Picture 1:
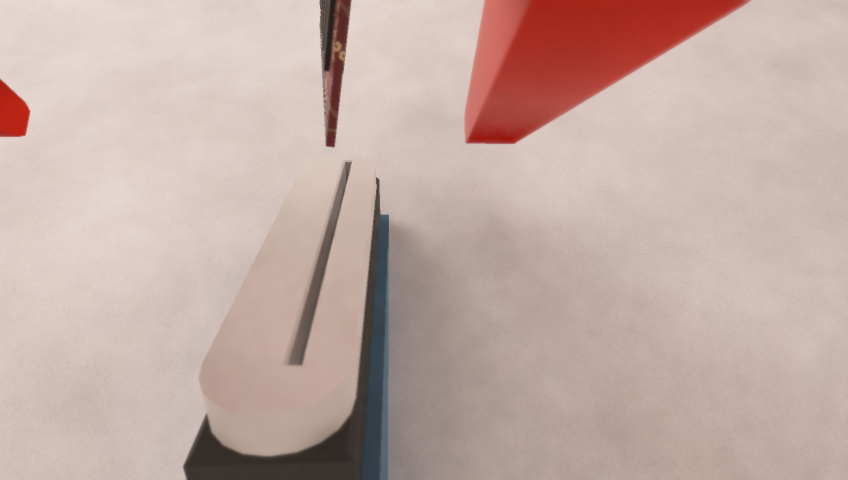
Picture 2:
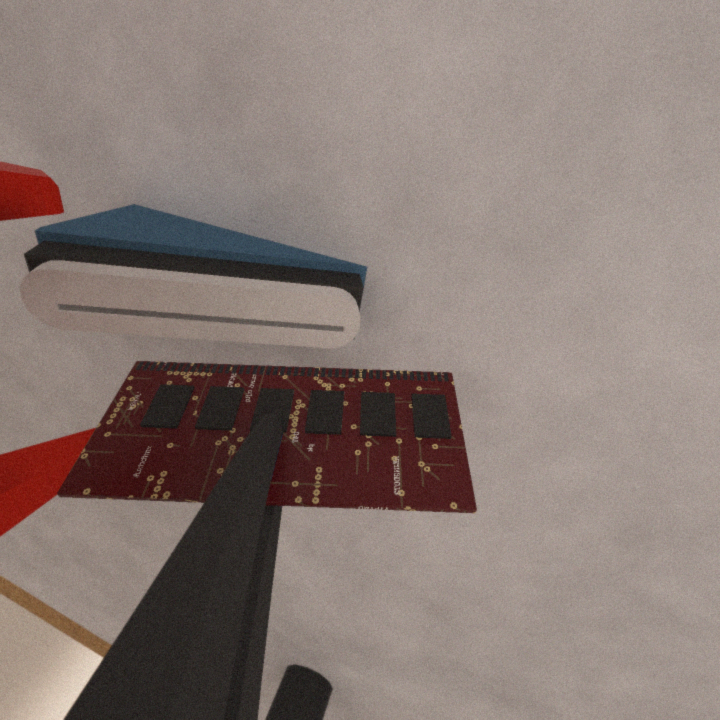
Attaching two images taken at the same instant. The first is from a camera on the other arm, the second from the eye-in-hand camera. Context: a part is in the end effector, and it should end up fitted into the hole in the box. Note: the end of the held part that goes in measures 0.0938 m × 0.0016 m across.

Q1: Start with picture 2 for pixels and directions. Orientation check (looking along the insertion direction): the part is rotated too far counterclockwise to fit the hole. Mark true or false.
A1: True
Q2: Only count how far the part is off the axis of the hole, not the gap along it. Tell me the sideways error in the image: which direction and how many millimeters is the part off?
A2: Right, 28.7 mm
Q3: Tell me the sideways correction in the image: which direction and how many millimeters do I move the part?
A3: Left, 28.7 mm
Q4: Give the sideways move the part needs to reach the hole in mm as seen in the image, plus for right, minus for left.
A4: -28.7 mm
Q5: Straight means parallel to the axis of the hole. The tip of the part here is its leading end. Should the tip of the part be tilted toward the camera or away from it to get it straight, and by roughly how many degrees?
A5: Away from the camera, 11°
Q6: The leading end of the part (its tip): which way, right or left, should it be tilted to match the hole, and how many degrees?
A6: Left, 5°
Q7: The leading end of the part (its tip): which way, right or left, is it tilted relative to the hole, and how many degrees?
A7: Right, 5°
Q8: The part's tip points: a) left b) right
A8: b
